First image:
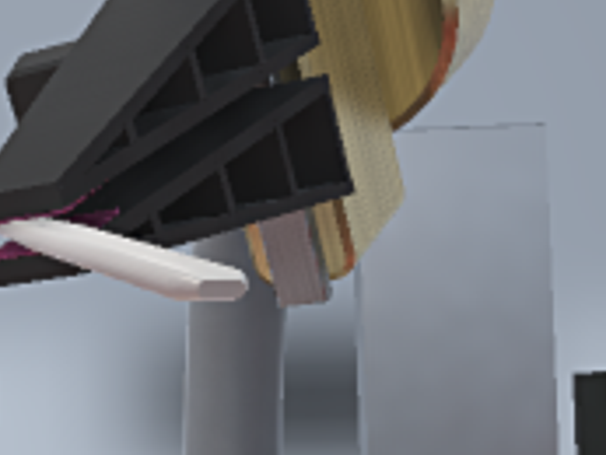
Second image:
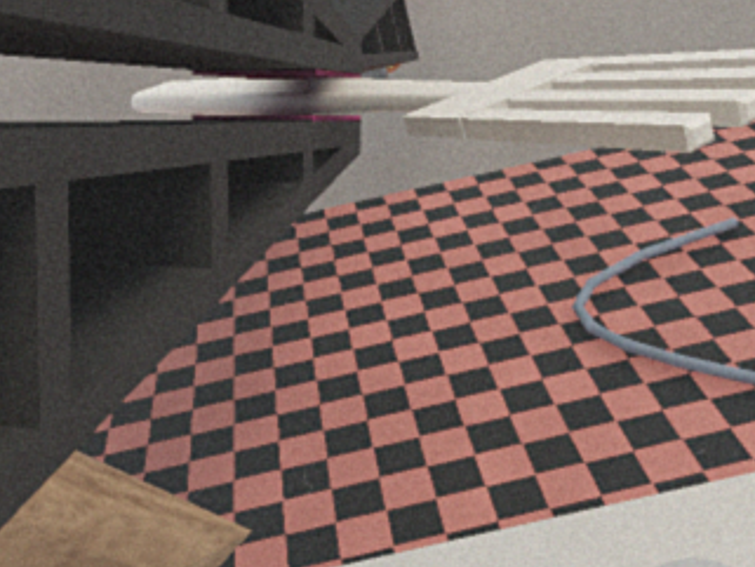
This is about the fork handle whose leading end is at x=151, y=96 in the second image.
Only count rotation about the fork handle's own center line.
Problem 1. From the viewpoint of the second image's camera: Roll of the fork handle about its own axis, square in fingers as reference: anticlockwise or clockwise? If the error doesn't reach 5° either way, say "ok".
Anticlockwise
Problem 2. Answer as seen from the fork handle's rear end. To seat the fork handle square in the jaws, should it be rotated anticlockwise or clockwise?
Clockwise
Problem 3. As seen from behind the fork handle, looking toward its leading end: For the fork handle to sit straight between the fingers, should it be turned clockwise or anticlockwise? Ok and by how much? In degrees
Clockwise, 19.2°
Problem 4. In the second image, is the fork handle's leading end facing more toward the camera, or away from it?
Away
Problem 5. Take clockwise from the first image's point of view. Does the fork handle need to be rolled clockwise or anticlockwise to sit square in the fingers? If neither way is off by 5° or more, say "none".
Anticlockwise
